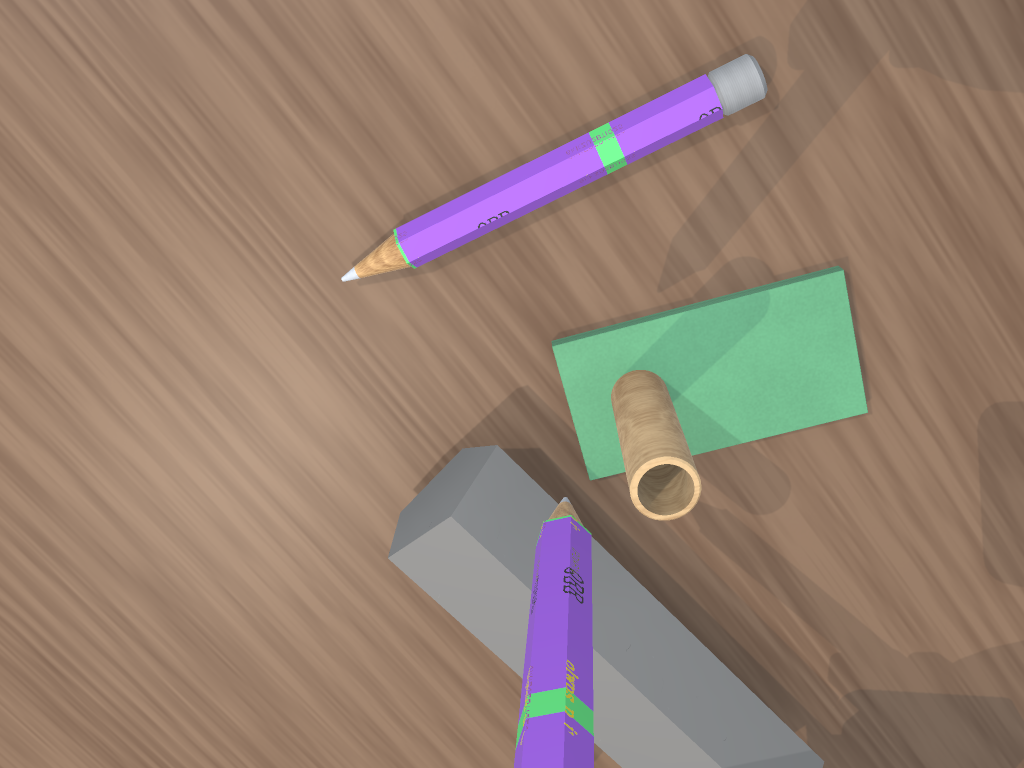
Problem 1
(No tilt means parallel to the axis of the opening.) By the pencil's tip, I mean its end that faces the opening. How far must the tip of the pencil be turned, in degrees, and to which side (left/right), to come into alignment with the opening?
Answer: 3 degrees, left
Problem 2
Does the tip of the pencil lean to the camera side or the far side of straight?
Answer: It leans to the far side, by 2°.
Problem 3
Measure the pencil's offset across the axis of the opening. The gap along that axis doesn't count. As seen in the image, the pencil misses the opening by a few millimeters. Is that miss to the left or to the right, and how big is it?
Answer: To the left, 19 mm
